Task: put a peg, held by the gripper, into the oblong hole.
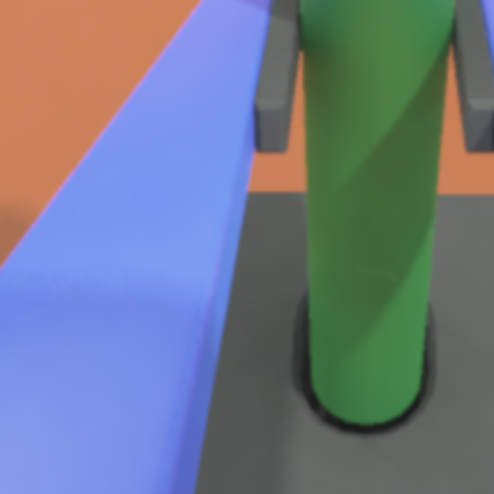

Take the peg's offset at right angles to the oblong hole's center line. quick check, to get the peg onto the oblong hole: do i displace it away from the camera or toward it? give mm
away from the camera, 1 mm

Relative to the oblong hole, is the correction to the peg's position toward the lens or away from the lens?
Away from the lens
